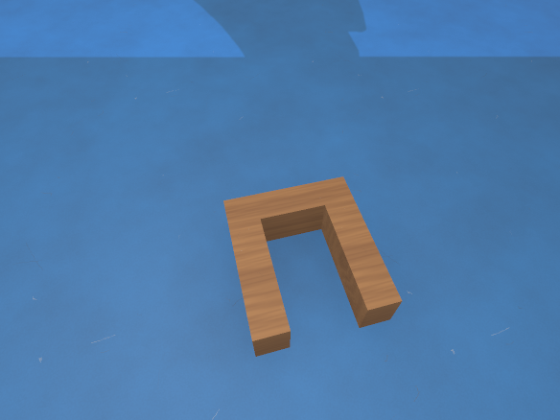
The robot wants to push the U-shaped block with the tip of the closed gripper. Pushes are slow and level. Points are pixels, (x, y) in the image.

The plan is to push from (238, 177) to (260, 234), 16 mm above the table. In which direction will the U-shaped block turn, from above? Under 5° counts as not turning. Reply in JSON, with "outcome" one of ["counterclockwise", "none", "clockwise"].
{"outcome": "counterclockwise"}
